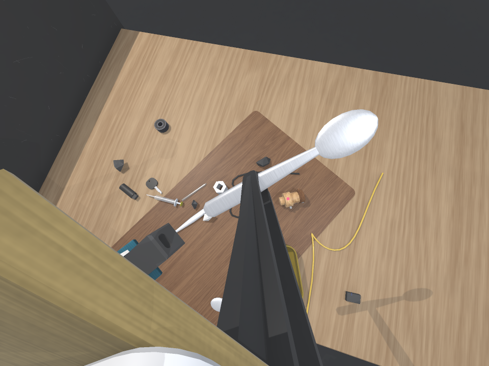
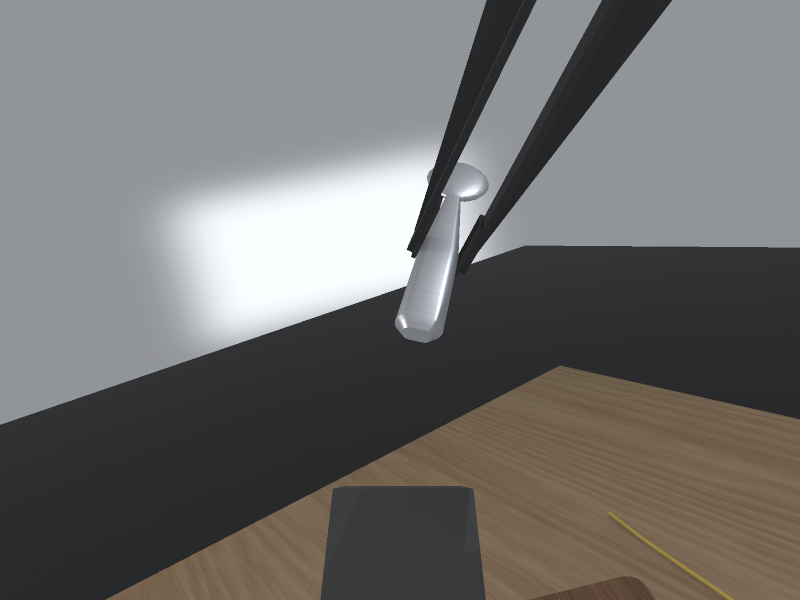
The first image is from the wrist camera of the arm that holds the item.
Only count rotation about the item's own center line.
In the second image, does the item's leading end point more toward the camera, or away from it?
toward
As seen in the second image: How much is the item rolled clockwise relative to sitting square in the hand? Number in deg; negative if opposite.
-14
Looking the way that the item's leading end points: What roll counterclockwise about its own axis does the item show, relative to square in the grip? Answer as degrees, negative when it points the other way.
-14
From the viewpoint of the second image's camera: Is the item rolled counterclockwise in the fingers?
yes
